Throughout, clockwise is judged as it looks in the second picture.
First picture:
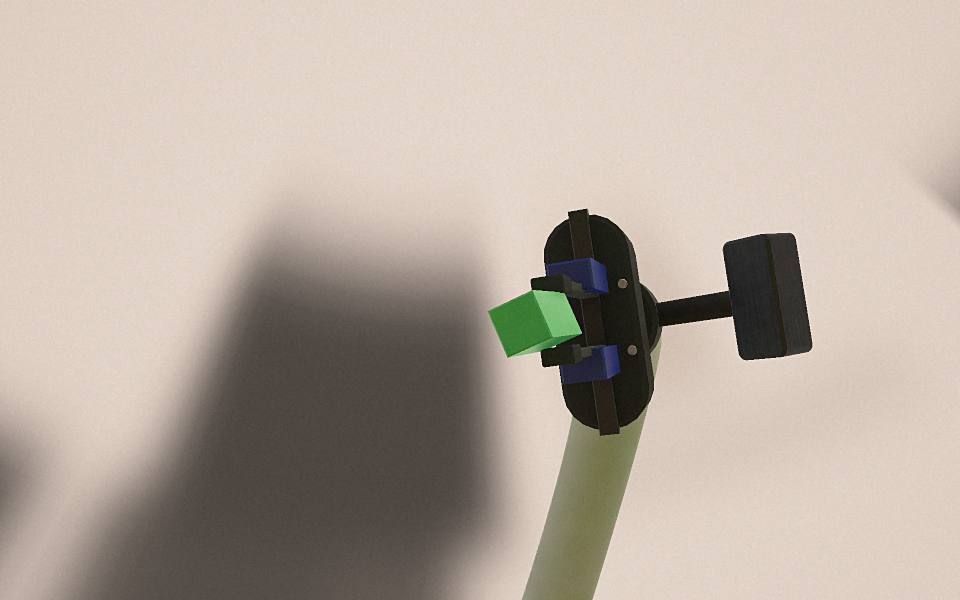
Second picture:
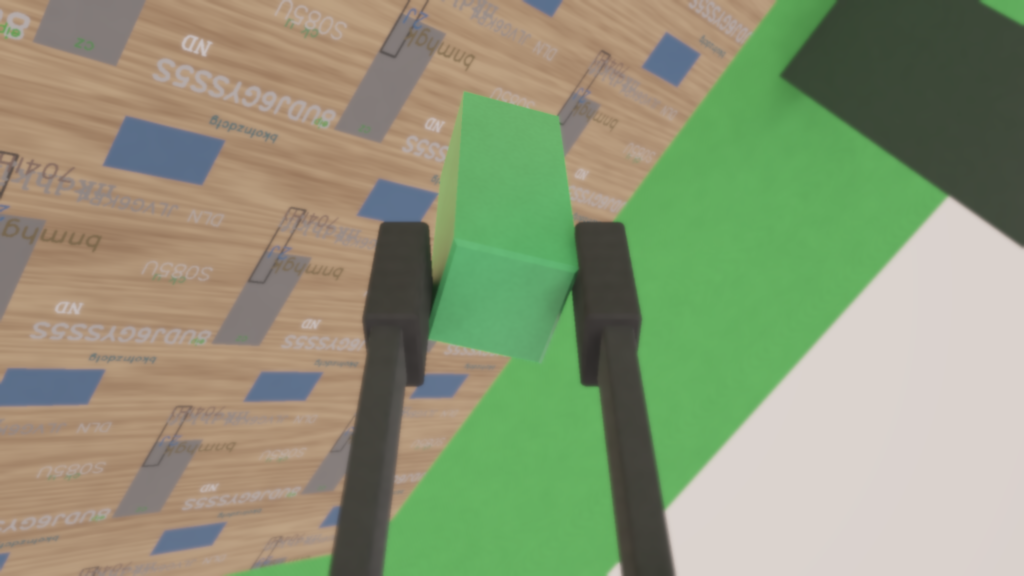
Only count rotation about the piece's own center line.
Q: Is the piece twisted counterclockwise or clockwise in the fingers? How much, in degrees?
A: clockwise, 16 deg
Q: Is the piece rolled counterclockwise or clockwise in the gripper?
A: clockwise
